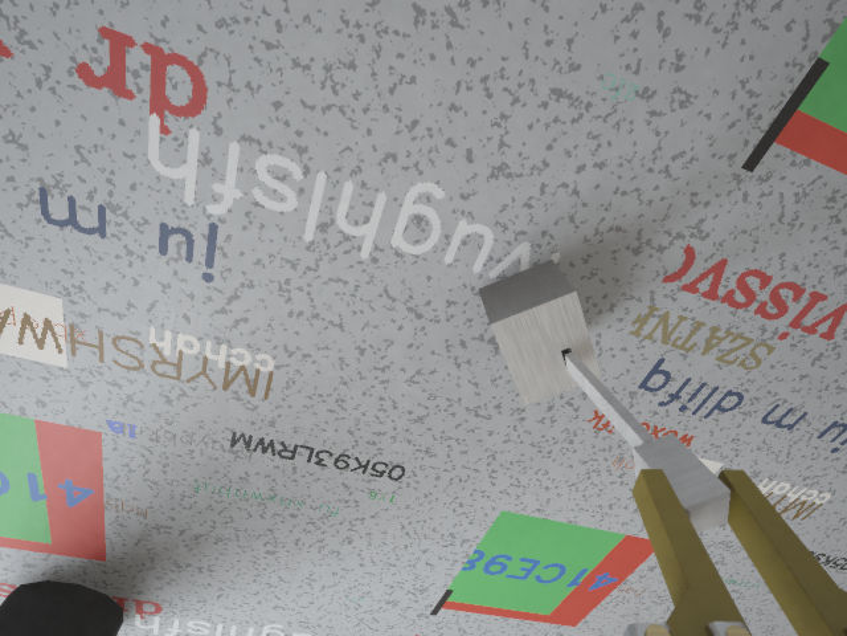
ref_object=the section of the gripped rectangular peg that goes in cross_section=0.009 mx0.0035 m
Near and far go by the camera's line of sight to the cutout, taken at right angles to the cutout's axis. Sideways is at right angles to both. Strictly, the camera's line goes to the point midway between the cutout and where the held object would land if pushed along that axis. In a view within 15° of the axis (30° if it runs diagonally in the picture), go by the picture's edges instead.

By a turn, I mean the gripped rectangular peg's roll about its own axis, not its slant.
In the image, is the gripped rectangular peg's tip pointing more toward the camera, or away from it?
Away
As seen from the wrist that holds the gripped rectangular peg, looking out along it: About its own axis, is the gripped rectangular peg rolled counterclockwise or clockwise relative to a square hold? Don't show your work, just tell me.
Counterclockwise
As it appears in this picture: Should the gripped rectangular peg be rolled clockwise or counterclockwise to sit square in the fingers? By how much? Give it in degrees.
Clockwise, 16°
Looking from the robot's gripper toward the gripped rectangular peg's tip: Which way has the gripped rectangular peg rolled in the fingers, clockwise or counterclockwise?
Counterclockwise
